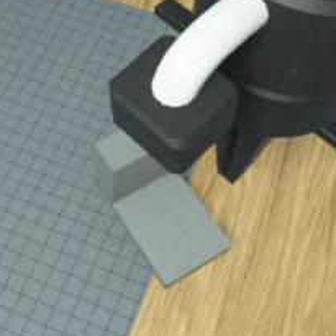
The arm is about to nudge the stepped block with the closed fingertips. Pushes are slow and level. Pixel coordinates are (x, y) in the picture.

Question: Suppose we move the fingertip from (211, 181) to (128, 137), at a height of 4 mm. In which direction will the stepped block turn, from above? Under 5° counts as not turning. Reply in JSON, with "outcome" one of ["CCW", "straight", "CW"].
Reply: {"outcome": "CCW"}
